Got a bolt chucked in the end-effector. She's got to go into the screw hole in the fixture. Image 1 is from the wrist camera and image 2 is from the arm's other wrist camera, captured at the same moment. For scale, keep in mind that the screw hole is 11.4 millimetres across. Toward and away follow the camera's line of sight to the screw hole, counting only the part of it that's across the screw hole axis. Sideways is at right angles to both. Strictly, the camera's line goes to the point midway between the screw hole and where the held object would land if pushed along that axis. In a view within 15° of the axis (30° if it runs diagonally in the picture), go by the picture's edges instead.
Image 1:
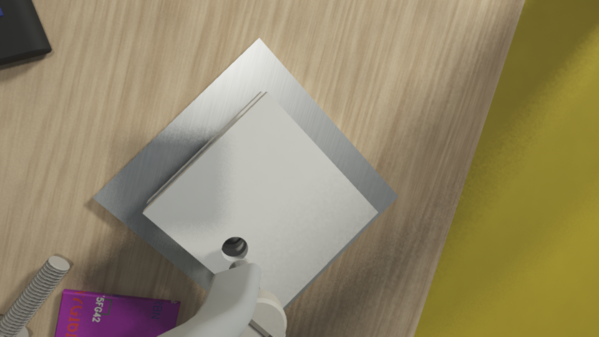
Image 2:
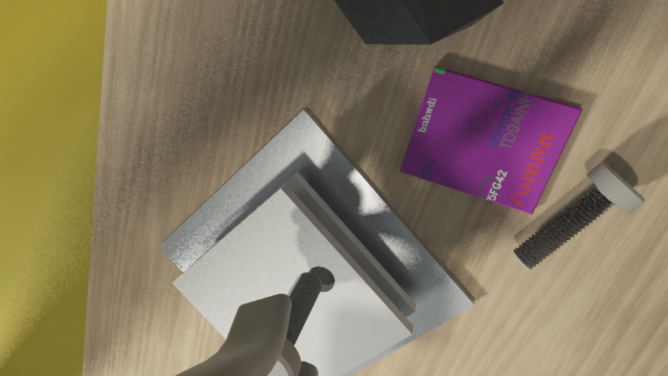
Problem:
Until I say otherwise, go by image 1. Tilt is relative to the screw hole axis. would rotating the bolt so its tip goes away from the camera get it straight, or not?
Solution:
no

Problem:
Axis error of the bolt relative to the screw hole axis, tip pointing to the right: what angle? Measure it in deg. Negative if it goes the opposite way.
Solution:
-1

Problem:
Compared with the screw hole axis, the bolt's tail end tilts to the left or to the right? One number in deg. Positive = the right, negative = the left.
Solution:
1

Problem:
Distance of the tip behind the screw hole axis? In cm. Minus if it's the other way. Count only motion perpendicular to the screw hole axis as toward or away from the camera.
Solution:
0.49

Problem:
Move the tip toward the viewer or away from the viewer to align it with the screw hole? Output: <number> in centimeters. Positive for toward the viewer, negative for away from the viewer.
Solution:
0.49

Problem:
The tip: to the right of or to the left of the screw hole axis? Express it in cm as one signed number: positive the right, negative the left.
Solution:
0.02
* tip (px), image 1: (240, 270)
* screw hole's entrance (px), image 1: (234, 249)
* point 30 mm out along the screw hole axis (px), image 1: (242, 280)
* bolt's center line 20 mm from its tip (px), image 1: (246, 291)
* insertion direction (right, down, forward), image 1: [-0.24, -0.19, 0.95]
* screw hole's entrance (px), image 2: (320, 279)
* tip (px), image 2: (309, 283)
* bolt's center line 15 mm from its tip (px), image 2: (296, 308)
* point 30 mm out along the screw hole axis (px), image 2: (296, 327)
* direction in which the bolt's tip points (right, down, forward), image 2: [0.25, -0.37, 0.90]
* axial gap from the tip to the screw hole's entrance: 1.10 cm
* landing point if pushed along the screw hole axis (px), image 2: (317, 268)
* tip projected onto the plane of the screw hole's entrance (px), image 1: (237, 259)

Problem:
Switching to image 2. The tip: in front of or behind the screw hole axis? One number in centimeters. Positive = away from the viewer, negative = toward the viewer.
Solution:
-0.39
